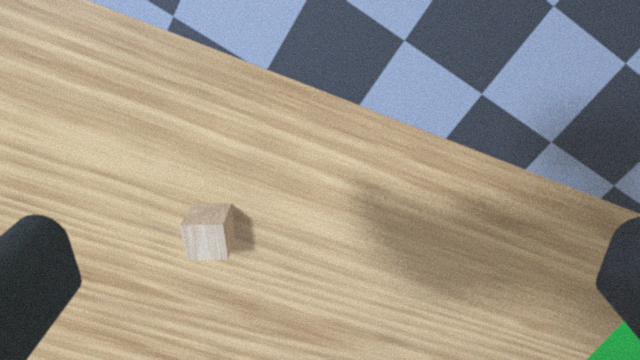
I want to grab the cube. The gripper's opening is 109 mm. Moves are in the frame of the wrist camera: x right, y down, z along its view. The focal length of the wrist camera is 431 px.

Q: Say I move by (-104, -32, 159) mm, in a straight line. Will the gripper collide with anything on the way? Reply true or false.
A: true

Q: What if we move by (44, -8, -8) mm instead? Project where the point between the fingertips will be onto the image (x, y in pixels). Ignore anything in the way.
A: (572, 220)

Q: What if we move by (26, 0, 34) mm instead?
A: (424, 232)

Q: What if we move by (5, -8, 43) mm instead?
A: (349, 203)

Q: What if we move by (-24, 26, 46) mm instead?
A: (257, 309)
